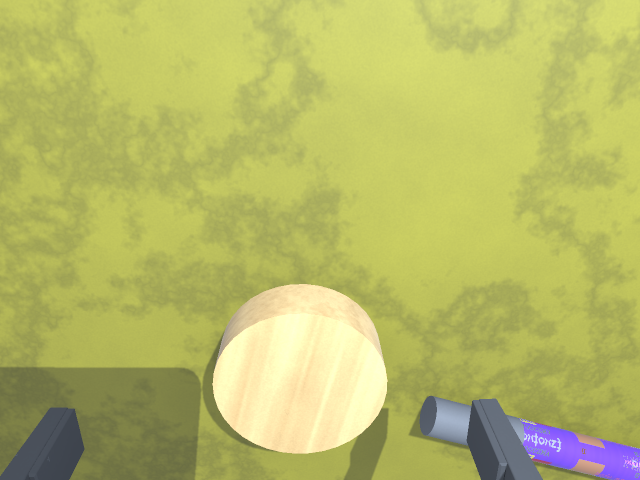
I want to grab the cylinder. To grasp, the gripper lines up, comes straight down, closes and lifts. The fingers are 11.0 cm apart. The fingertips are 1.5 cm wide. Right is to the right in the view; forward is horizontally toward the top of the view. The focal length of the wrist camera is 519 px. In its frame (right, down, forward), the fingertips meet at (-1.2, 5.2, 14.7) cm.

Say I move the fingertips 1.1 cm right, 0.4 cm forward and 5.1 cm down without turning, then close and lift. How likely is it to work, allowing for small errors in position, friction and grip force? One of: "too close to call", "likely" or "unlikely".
too close to call

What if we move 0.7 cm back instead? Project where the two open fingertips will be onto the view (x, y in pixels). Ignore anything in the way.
(85, 447) and (465, 439)
